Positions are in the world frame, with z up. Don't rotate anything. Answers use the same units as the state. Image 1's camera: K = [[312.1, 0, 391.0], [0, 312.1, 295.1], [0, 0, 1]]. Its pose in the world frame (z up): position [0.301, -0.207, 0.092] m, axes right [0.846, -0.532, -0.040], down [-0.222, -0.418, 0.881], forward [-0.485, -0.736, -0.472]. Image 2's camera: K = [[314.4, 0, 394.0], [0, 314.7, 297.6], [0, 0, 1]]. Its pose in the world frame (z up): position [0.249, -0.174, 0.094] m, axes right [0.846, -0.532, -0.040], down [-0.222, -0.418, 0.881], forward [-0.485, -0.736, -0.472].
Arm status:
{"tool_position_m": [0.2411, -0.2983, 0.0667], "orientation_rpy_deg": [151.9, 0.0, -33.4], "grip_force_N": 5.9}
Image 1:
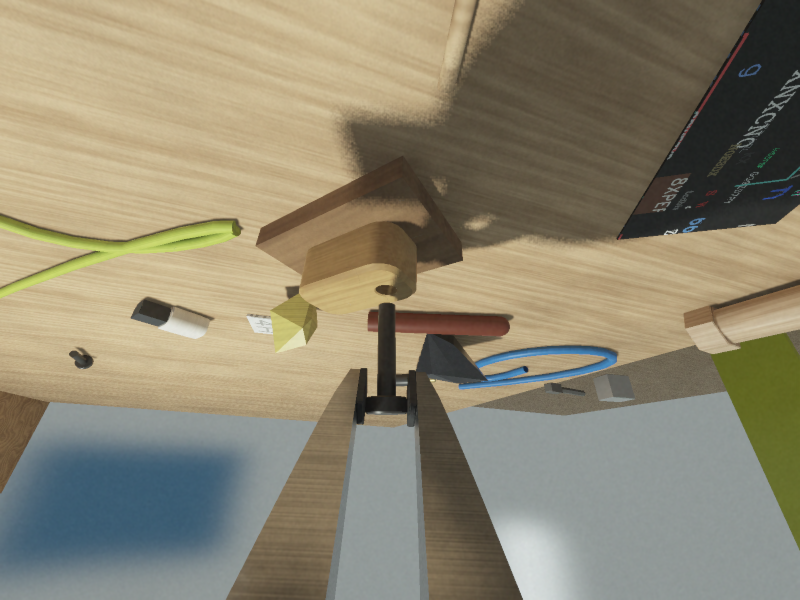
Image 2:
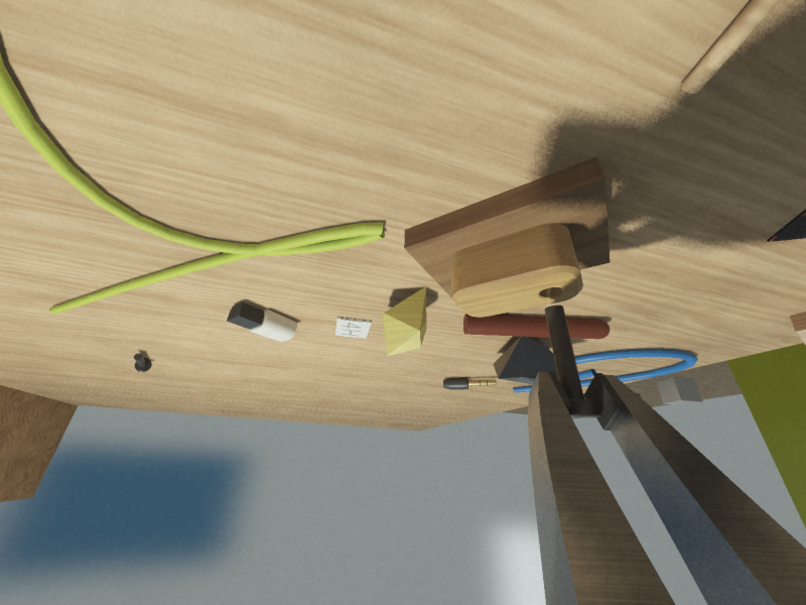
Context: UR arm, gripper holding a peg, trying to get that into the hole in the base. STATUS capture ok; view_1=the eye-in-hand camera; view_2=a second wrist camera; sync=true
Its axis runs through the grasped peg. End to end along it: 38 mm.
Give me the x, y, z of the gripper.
[0.2411, -0.2983, 0.0667]
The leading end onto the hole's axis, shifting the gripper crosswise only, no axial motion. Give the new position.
[0.2413, -0.2970, 0.0667]
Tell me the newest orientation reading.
[151.9, 0.0, -33.4]
